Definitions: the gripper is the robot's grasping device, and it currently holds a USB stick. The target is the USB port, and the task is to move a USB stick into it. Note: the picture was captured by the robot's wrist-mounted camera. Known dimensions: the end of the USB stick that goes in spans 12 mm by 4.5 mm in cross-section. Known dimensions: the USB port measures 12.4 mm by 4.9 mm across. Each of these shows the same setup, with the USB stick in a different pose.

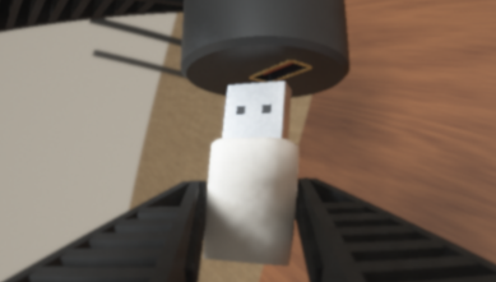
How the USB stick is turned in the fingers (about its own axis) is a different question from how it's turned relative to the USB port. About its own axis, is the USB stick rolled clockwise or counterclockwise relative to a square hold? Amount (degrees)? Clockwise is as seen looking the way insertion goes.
Counterclockwise, 22 degrees

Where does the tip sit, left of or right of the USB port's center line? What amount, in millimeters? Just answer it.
Left, 4.1 mm

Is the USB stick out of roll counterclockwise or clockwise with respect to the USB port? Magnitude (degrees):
Clockwise, 31 degrees

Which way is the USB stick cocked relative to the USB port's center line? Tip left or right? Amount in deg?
Right, 4 degrees

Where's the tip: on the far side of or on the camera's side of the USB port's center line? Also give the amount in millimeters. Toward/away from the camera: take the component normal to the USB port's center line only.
Camera's side, 3.3 mm
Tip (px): [259, 86]
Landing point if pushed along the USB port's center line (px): [259, 67]
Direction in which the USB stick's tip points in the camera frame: [0.08, -0.99, 0.10]
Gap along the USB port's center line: 4.3 mm

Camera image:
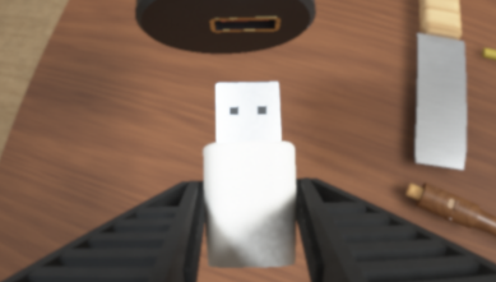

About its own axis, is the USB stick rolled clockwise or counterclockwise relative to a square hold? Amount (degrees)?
0 degrees

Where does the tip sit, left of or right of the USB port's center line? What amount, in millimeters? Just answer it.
0.0 mm

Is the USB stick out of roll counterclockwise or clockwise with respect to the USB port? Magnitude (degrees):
0 degrees

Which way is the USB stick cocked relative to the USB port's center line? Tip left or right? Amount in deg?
0 degrees

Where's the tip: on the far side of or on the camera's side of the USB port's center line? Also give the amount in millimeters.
0.0 mm
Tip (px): [247, 85]
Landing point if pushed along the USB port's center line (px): [245, 24]
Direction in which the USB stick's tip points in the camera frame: [-0.02, -1.00, 0.01]
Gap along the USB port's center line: 13.2 mm

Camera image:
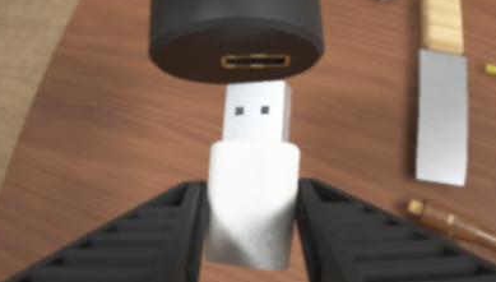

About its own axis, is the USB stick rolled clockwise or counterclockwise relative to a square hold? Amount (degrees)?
Counterclockwise, 26 degrees

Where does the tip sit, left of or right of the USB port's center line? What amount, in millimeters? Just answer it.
Right, 0.5 mm

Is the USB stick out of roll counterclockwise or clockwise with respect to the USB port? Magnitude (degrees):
Counterclockwise, 26 degrees

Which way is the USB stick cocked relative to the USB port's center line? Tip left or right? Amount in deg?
Right, 6 degrees

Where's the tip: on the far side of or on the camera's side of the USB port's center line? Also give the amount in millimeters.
Camera's side, 4.1 mm
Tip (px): [259, 85]
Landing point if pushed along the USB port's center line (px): [257, 54]
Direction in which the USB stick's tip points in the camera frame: [0.07, -1.00, 0.01]
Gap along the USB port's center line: 6.7 mm

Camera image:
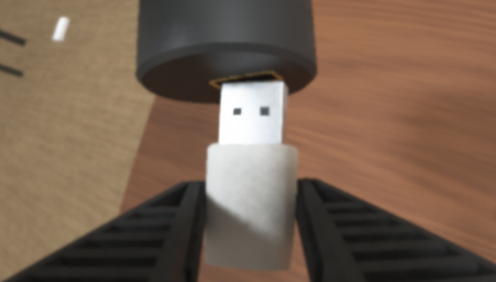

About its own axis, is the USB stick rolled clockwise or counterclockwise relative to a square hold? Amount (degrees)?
Counterclockwise, 17 degrees

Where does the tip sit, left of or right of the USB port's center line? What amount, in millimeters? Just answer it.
Right, 1.8 mm

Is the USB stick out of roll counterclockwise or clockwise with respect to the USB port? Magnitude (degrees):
Clockwise, 7 degrees

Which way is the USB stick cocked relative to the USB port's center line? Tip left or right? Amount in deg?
Right, 4 degrees

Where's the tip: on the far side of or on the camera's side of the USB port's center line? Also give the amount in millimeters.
Camera's side, 2.0 mm
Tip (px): [255, 85]
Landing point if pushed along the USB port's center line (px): [254, 77]
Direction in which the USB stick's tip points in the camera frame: [0.04, -1.00, -0.03]
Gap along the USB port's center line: 1.6 mm

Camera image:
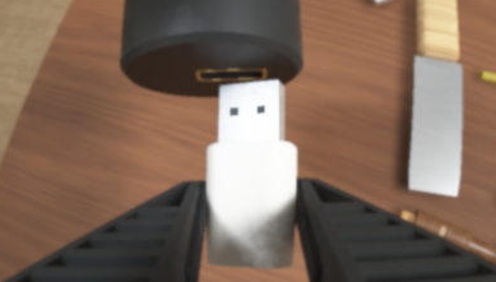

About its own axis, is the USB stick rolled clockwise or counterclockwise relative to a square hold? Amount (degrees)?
Counterclockwise, 20 degrees

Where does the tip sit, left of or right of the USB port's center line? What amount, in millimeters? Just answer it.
Right, 4.0 mm

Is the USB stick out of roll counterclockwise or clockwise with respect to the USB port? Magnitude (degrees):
Counterclockwise, 20 degrees

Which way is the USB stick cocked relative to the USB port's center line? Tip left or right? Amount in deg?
Right, 2 degrees

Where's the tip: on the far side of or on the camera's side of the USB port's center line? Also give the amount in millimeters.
Camera's side, 1.5 mm
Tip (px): [251, 85]
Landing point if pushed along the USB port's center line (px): [251, 72]
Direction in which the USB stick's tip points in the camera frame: [0.02, -1.00, 0.01]
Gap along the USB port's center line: 2.7 mm
